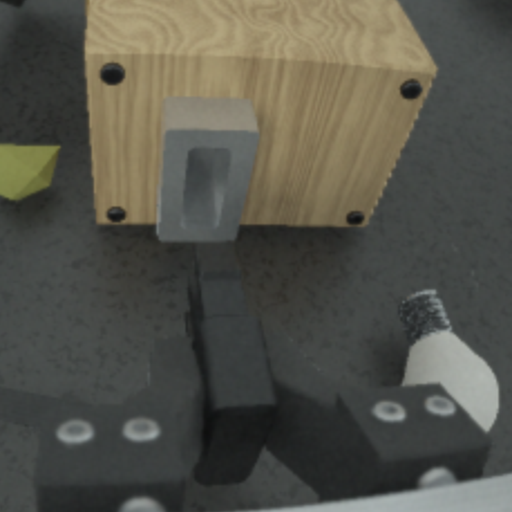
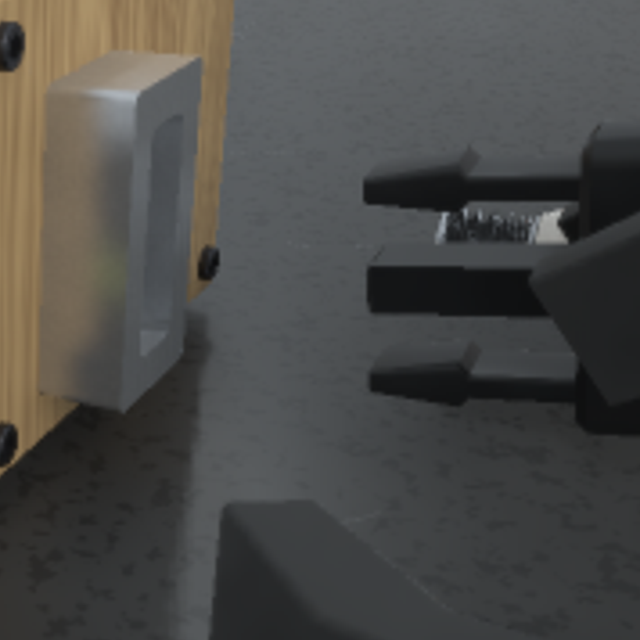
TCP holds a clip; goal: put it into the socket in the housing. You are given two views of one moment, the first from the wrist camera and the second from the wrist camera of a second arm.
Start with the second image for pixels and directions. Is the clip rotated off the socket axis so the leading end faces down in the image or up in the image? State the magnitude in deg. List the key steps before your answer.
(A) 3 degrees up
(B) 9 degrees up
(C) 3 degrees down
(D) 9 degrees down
Leading end at (374,277)
10 mm back along its center line: (478,278)
If it were straight, that would be at (476,293)
The difference has a component of 14.4 px up in the image
At about 9.84 px/mm, that's 14.4 / 9.84 = 1.5 mm
Its tail end leans asin(1.5 / 10) = 9° that way, so its leading end points down in the image
=> D
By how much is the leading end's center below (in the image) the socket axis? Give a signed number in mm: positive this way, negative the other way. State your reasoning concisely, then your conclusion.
Leading end at (374,277), socket at (161,236)
Gap along the axis ≈ 24.1 mm
Pushed straight in, it lands at (157,244)
Its miss has a component of 8.1 px down in the image
Scale that way ≈ 8.71 px/mm
Offset = 8.1 / 8.71 = 0.9 mm
=> +0.9
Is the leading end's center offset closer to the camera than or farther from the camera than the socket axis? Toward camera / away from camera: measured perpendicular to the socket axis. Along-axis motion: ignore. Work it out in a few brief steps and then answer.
The second image: leading end at (374,277), socket at (161,236)
The first image: leading end at (207,282), socket at (204,191)
Let g be the gap along the axis, d the offset away from the second image's camera, and s the offset downward in the second image
s ≈ 0.9 mm
In the second image it looks 22.5 mm out along the axis: 0.94 g + 0.33 d = 22.5
In the first image it looks -1.2 mm across the axis (right is positive): 0.86 d - 0.51 s = -1.2
Solving: g = 24.2 mm, d = -0.9 mm
=> Closer
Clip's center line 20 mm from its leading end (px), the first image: (220,364)
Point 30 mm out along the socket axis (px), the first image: (215,305)
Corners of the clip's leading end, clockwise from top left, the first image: (192,241), (233,240), (219,317), (184,318)
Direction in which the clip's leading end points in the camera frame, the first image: [-0.03, -0.76, 0.65]
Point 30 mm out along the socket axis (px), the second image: (437,278)
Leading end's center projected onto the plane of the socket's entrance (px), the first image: (199,193)
